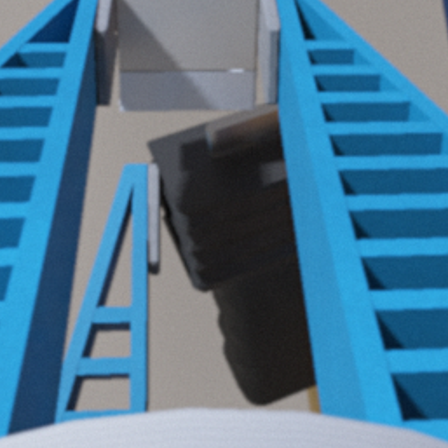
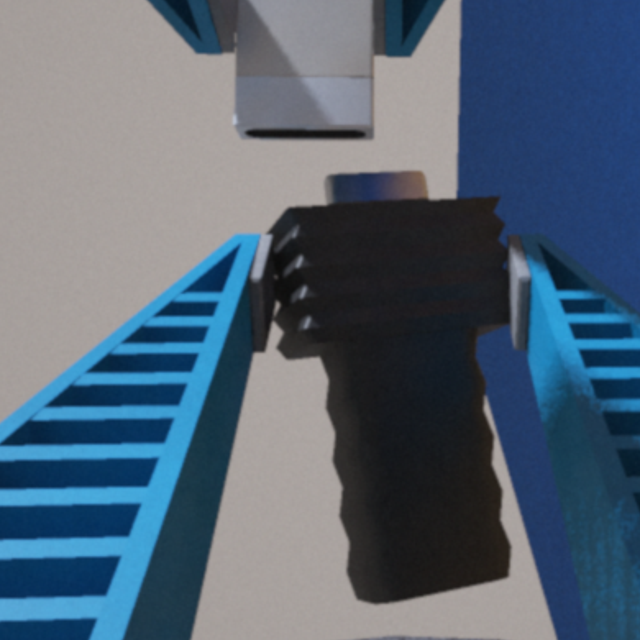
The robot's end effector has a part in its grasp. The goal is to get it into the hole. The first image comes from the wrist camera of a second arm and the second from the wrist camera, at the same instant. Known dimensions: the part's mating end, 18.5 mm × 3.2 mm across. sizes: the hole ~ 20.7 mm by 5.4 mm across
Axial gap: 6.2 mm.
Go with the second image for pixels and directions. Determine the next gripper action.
Swing the part's back end 8° left, pivoting on its leading end. Turn it 18° counterclockwise, as seen from its back end. Shift the part 12 mm left and 3 mm closer to the camera. Then guide it straight in.
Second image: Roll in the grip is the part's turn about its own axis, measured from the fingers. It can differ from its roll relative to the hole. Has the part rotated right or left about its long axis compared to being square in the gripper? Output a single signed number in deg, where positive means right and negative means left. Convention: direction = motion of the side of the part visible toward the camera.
18
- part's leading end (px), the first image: (252, 112)
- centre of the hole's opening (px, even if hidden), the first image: (188, 97)
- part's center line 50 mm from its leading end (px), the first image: (278, 298)
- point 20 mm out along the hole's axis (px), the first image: (188, 182)
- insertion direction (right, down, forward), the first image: [0.04, -0.84, -0.55]
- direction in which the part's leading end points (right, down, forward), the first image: [-0.09, -0.83, -0.55]
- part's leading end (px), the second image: (374, 174)
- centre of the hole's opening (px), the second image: (305, 134)
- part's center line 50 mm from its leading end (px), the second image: (415, 463)
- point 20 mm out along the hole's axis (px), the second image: (304, 248)
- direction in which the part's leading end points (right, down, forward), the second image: [-0.15, -0.97, 0.17]
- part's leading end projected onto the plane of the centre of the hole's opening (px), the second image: (374, 140)
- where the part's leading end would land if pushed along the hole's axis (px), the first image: (253, 85)
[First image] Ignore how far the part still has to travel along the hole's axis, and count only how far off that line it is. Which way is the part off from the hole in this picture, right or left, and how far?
Right, 12 mm
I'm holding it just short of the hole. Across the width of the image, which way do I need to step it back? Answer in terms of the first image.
To the left.
